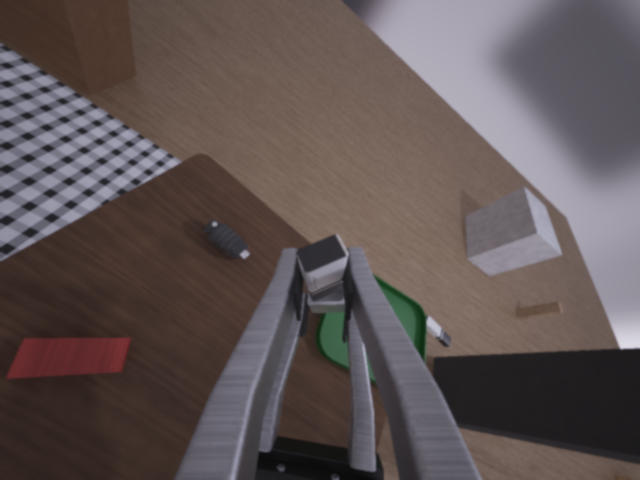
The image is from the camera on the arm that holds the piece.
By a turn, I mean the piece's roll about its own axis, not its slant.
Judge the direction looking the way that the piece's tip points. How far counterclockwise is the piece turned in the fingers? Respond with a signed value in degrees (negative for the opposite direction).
23
